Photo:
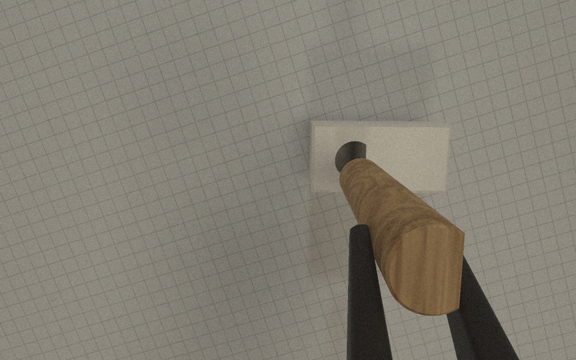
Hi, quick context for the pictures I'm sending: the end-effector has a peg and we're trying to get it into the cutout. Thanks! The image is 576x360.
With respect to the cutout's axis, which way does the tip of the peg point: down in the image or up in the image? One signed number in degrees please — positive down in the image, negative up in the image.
0.0
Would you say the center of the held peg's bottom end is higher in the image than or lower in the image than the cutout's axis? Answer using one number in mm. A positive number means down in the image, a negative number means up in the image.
5.4
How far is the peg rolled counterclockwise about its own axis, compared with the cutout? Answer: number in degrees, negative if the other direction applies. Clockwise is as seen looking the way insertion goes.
0.2
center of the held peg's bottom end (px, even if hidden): (360, 179)
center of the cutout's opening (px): (354, 160)
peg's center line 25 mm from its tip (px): (369, 190)
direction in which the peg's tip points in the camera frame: [0.03, -0.18, 0.98]
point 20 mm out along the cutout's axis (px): (360, 166)
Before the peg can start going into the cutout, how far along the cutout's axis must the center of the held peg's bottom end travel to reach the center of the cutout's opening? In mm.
Can't tell exactly from nearly end-on: roughly 13 to 33 mm. A look from the side would help.
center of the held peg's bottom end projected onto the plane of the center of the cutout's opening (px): (354, 172)
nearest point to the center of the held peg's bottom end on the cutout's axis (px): (360, 166)
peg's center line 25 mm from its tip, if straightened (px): (369, 190)
